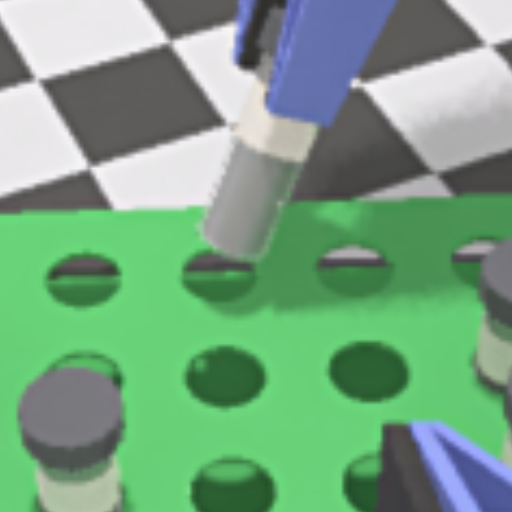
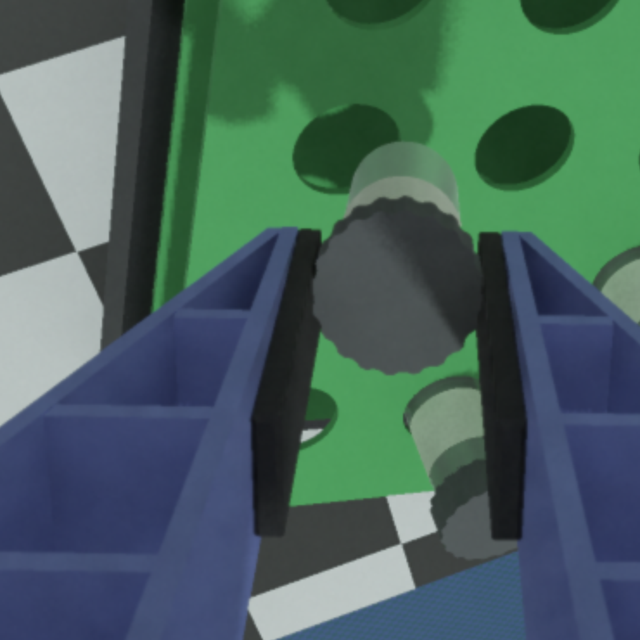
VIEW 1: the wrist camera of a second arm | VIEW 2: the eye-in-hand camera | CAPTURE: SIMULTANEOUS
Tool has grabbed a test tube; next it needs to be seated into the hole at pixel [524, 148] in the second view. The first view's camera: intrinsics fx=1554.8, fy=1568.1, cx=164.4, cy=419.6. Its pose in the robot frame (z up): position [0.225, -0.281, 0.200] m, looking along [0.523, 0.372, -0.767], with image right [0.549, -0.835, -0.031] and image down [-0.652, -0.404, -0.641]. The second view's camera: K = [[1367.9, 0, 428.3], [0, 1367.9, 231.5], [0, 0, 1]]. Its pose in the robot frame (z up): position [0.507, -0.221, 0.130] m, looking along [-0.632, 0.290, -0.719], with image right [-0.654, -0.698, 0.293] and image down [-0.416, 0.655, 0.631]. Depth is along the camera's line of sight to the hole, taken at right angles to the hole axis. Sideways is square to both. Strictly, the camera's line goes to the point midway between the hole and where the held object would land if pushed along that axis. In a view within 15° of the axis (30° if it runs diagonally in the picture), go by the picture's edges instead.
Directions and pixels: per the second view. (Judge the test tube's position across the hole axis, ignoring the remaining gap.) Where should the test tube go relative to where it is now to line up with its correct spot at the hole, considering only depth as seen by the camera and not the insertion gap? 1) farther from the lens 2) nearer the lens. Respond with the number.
1

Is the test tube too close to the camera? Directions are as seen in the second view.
Yes.

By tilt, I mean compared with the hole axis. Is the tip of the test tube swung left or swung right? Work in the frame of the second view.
It's swung right.

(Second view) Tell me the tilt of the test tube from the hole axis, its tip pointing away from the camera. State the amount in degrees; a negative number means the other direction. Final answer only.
30
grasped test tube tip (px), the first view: (228, 246)
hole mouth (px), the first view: (225, 376)
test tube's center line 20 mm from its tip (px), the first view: (268, 146)
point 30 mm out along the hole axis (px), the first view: (225, 255)
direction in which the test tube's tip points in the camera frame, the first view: [-0.34, 0.83, 0.44]
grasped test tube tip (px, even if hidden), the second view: (404, 192)
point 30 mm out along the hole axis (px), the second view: (608, 291)
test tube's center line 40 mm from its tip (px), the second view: (397, 287)
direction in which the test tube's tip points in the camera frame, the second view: [0.00, -0.26, 0.96]
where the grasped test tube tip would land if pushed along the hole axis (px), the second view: (380, 140)
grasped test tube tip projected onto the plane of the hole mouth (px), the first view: (228, 290)
